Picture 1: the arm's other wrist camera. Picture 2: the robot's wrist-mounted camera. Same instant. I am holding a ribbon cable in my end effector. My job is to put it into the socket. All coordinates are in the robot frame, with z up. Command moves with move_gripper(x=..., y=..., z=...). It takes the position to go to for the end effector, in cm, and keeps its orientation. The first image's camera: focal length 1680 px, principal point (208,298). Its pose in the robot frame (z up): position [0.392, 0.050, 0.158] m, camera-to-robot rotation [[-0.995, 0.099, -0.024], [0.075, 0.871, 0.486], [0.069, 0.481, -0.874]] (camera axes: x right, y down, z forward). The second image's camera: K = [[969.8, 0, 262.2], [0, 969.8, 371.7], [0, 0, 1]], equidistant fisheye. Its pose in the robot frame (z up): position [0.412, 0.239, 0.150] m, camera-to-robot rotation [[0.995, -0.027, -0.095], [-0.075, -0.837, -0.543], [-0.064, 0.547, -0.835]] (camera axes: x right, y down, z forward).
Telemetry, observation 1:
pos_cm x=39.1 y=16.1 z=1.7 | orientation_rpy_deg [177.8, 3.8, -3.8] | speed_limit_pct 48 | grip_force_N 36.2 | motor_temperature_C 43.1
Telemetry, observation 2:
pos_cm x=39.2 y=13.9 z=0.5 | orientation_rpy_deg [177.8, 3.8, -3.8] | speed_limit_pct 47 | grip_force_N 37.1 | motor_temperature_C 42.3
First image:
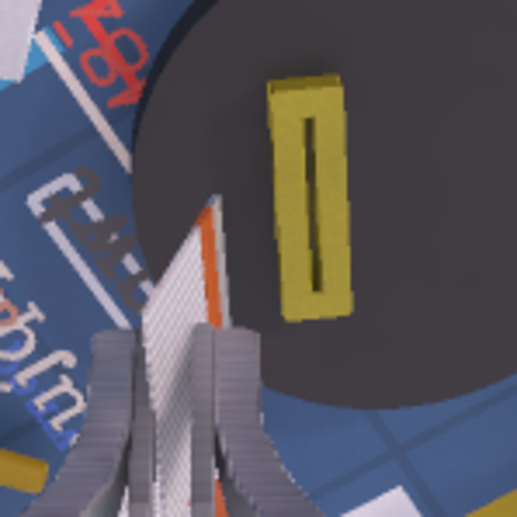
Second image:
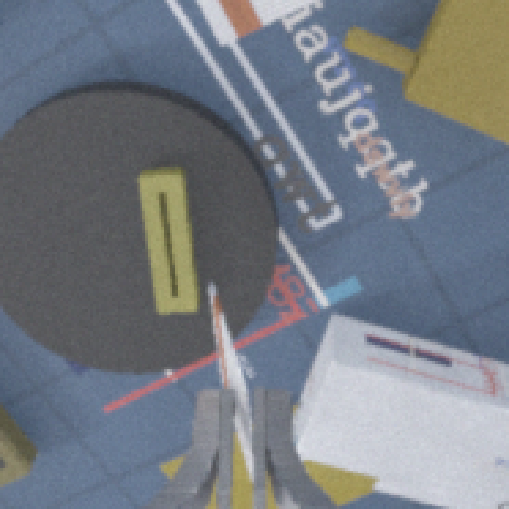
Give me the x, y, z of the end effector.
x=39.2 y=13.9 z=0.5
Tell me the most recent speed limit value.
47%
